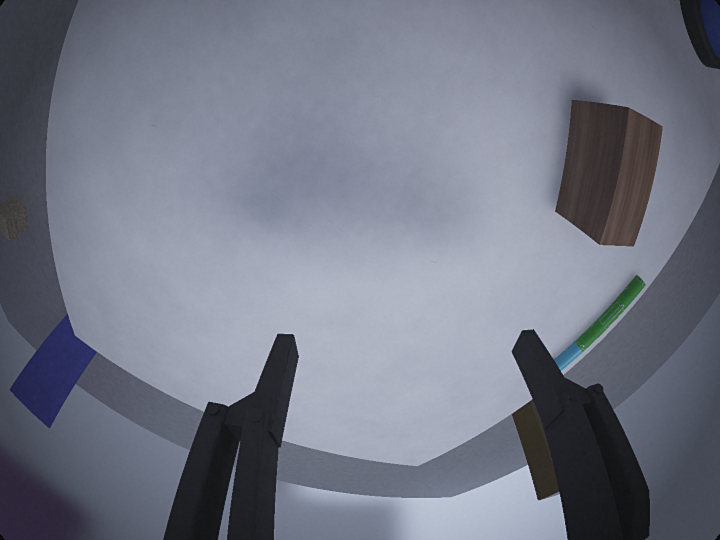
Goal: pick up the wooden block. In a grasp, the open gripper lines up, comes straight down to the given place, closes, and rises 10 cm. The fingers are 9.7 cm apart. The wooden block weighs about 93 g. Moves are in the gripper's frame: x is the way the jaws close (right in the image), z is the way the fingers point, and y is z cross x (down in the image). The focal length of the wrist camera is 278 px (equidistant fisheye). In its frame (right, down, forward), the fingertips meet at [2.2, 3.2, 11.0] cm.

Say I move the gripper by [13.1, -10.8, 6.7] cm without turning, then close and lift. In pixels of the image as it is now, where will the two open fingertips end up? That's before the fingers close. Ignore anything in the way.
[551, 100] and [643, 140]

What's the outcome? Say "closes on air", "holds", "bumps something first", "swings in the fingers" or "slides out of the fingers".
holds
